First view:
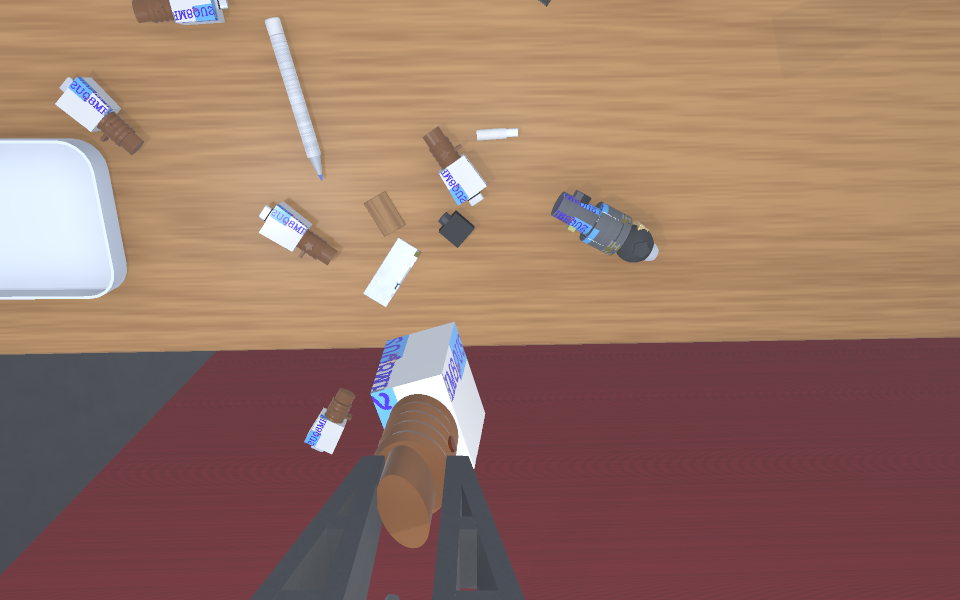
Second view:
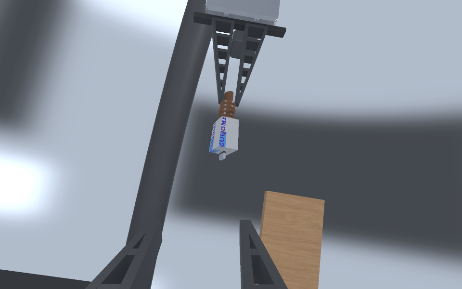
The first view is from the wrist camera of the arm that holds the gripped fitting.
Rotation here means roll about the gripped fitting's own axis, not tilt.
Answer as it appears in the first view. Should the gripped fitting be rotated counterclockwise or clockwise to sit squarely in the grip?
Clockwise
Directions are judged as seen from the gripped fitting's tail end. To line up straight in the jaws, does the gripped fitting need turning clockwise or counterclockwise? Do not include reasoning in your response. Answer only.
Clockwise
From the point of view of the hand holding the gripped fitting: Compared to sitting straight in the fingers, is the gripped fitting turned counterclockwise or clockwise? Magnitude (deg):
17 degrees counterclockwise
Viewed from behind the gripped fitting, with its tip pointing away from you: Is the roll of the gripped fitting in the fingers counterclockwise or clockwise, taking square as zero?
Counterclockwise
